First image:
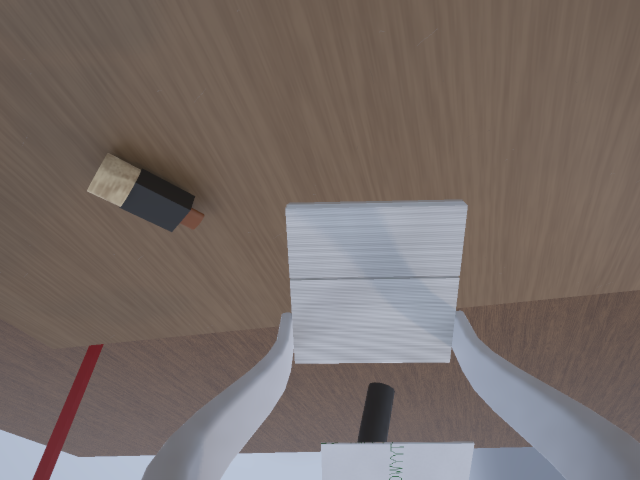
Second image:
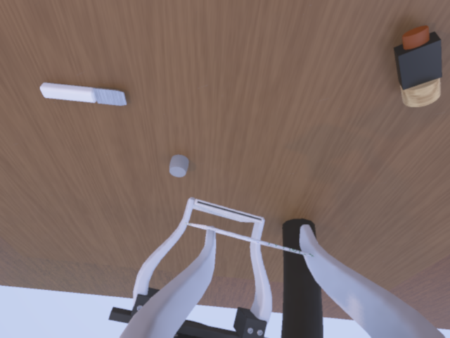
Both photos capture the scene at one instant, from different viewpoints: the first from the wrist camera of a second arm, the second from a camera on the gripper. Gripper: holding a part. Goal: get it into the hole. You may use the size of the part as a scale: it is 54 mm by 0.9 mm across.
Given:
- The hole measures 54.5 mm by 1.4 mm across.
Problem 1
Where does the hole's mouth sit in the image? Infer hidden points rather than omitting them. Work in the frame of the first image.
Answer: (371, 360)

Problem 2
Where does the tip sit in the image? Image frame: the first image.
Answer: (397, 442)

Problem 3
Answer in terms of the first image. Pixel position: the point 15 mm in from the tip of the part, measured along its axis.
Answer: (395, 472)

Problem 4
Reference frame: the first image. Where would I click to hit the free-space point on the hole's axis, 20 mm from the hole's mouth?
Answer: (370, 401)

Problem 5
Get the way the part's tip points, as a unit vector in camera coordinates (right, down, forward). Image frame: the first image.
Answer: [-0.03, -0.92, -0.39]

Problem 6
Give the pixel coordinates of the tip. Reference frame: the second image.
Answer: (221, 233)

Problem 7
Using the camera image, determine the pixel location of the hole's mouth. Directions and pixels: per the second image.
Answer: (230, 211)

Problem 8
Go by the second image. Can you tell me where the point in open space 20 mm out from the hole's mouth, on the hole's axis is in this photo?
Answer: (237, 210)

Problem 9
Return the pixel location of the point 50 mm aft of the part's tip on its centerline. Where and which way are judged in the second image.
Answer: (241, 237)

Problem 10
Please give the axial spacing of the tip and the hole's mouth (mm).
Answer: 21 mm

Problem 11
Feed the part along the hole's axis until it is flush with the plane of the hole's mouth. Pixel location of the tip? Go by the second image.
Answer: (214, 231)

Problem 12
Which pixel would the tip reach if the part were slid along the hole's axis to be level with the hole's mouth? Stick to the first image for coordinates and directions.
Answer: (400, 396)

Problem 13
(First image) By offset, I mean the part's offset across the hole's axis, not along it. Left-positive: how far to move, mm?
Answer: 10 mm

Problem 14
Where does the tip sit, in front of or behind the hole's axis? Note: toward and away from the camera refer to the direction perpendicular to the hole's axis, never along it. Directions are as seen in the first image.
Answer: in front

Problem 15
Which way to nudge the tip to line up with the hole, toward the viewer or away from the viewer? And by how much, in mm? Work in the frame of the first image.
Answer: away, 17 mm

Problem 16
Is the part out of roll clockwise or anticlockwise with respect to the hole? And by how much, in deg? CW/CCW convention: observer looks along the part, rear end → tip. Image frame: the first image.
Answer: 0°

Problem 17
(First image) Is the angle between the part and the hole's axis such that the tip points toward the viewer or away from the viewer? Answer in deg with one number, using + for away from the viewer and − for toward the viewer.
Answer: 0

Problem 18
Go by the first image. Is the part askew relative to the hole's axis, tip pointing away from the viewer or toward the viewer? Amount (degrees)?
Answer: 0°

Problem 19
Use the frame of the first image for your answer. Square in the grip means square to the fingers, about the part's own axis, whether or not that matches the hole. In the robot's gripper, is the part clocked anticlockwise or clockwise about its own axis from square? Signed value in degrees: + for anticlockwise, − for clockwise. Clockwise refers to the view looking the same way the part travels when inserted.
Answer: -16

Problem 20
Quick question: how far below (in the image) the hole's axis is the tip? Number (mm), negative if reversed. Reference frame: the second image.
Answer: 16
